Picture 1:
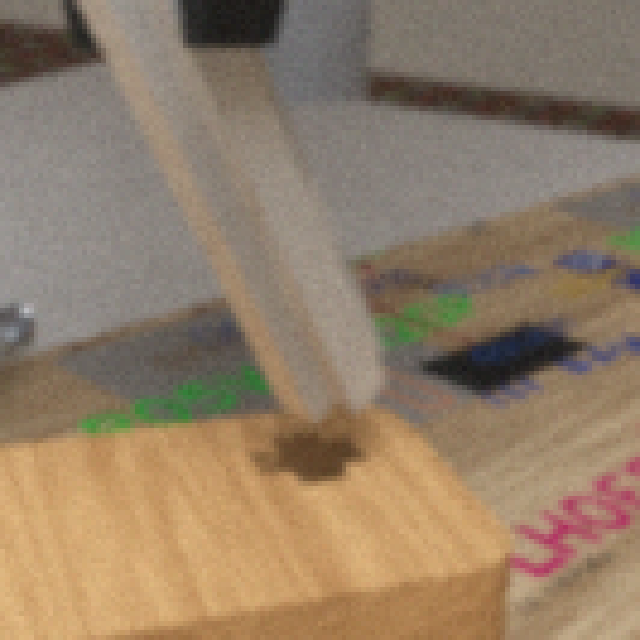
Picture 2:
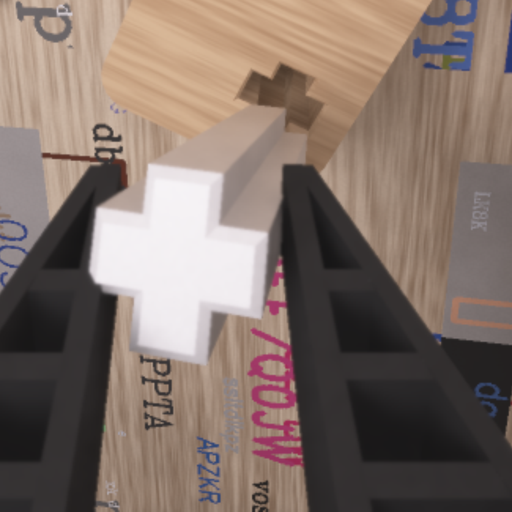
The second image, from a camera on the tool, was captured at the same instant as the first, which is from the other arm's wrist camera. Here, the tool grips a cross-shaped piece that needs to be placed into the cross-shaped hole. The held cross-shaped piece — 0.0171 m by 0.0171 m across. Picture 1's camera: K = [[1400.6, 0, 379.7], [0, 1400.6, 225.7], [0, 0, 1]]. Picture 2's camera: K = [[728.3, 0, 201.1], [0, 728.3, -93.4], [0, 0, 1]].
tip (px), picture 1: (336, 382)
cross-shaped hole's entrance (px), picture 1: (310, 453)
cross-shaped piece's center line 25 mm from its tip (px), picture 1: (285, 273)
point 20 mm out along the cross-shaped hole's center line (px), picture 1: (314, 338)
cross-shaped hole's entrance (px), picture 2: (280, 103)
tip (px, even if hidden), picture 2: (265, 147)
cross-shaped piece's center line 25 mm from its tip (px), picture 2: (251, 165)
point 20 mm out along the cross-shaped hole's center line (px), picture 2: (275, 161)
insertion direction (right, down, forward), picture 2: [0.15, -0.33, 0.93]
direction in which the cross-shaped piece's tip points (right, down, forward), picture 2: [0.18, 0.19, 0.96]
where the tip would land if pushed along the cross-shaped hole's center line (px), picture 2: (269, 112)
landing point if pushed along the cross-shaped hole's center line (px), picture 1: (333, 453)
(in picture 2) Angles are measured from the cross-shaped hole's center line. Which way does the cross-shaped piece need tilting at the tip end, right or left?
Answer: Left
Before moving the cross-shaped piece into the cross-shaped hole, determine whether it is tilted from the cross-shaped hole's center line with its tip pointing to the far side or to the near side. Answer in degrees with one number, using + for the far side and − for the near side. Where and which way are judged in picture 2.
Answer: 30
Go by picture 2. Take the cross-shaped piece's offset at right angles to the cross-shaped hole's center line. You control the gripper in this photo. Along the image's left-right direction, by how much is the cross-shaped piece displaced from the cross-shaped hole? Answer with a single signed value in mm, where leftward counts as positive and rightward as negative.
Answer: +2.3 mm
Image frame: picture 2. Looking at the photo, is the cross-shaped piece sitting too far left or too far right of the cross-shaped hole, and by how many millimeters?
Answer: Too far left, 2.3 mm
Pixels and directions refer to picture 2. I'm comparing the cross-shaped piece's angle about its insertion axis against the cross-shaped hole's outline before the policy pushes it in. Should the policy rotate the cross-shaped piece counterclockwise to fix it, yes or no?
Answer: No.
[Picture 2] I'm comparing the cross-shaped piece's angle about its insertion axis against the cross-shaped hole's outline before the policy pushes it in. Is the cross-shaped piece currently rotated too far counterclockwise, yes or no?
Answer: Yes.
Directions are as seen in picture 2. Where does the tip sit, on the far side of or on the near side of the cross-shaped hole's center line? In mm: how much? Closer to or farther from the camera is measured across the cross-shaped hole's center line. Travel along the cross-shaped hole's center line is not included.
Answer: 2.8 mm to the far side
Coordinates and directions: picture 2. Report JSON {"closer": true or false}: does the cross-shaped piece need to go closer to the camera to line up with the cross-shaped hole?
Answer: {"closer": true}
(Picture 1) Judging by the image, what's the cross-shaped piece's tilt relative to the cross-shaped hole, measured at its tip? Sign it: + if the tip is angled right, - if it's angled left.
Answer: 19°
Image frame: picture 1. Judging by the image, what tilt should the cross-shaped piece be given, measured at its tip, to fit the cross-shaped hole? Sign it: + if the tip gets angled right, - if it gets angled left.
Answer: -19°
